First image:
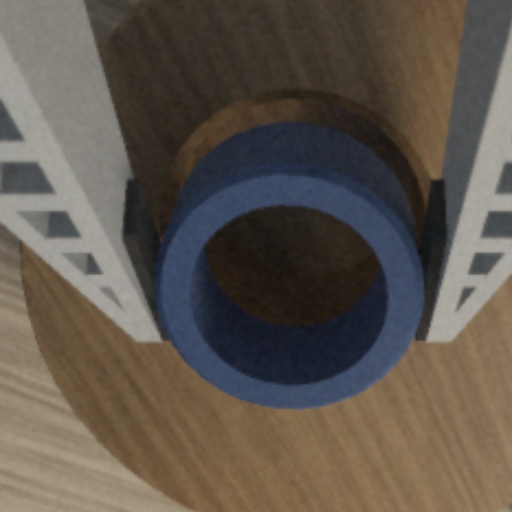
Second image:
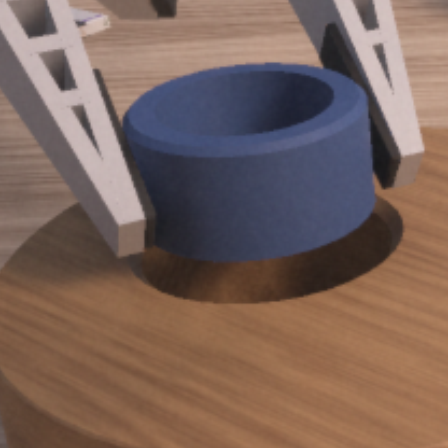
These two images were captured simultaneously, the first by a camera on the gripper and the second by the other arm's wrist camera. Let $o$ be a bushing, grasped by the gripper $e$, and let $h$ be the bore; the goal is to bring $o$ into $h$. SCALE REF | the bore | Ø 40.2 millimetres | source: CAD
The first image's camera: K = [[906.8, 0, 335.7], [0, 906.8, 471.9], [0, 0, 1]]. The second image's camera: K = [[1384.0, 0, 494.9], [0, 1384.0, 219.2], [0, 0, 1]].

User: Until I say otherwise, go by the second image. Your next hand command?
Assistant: It's lined up and straight, so slide it straight in.
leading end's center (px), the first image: (293, 246)
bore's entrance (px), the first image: (299, 234)
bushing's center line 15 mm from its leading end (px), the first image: (290, 291)
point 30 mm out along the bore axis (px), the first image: (292, 327)
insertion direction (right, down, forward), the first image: [0.00, -0.61, 0.79]
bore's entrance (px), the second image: (266, 236)
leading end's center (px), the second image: (258, 206)
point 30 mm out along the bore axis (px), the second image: (245, 59)
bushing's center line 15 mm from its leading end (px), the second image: (247, 119)
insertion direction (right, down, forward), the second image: [0.04, 0.90, 0.44]
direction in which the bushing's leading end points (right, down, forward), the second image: [0.04, 0.90, 0.44]
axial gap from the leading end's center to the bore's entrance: 5.3 mm
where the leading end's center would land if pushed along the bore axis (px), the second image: (261, 236)
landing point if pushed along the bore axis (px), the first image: (295, 232)
